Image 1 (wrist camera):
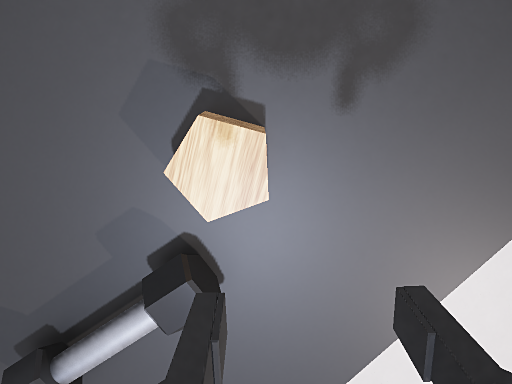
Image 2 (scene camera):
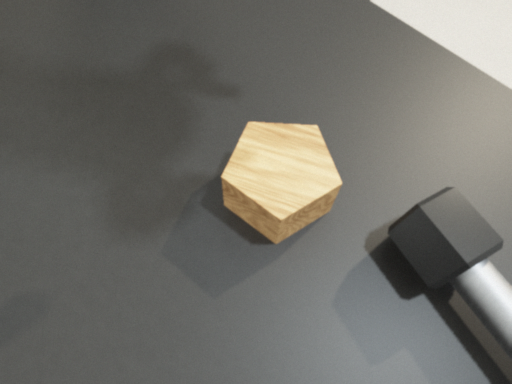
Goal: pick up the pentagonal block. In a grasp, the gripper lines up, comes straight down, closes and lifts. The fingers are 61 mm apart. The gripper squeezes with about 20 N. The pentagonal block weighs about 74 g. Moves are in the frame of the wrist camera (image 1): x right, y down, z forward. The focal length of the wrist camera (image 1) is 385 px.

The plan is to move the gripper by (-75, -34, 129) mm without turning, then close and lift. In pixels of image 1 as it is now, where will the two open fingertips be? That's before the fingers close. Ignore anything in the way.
(133, 206) and (220, 203)

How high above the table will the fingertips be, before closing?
25 mm

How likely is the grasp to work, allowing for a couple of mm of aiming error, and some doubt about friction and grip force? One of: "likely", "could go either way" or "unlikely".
unlikely
